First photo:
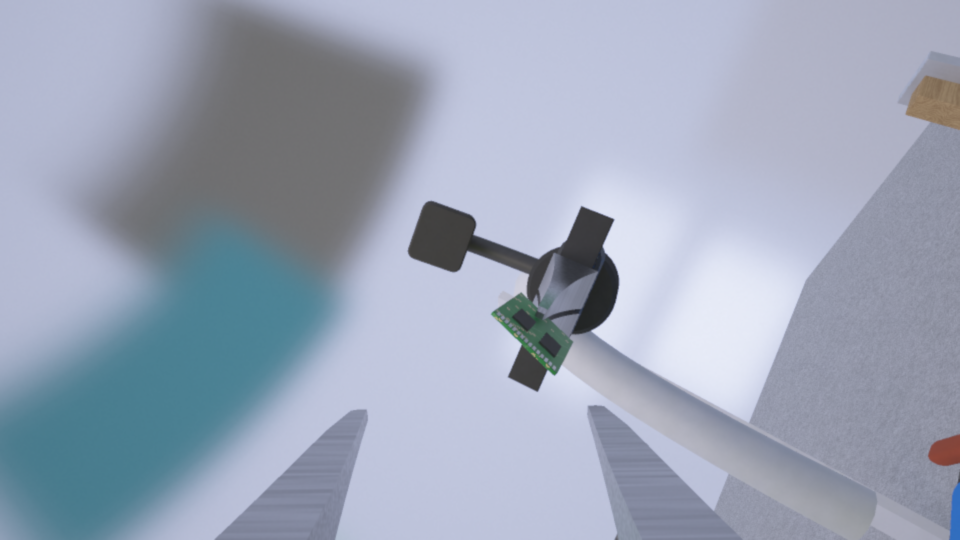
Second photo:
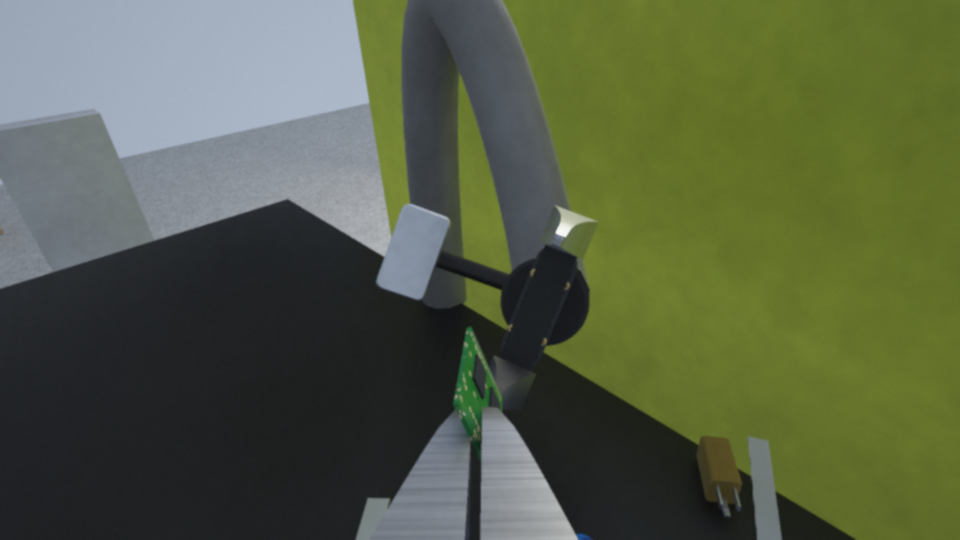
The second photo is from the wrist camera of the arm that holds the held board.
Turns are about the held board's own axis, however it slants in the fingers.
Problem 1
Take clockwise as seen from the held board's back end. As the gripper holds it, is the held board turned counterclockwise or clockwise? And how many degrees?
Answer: Counterclockwise, 20°
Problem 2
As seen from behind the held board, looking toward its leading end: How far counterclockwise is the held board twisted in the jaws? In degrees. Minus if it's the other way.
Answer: 20
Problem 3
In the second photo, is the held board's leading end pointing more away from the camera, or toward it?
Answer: Away
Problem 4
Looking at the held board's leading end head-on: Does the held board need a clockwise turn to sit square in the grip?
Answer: No
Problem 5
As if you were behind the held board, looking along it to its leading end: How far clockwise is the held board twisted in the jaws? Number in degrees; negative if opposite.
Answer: -20
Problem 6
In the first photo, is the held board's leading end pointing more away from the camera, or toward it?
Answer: Toward
